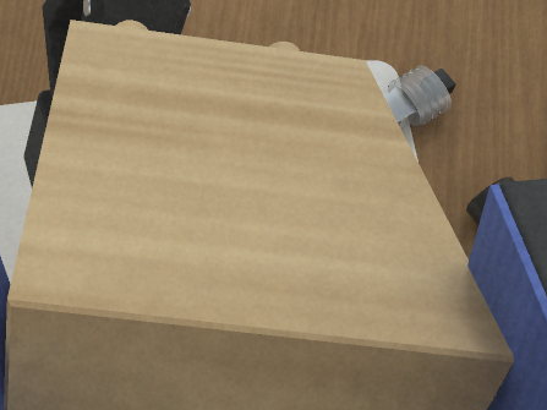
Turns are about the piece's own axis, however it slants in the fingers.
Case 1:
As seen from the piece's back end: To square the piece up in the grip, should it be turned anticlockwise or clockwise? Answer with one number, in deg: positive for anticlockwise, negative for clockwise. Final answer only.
14
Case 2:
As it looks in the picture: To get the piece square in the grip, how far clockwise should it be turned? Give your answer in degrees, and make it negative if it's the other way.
-14
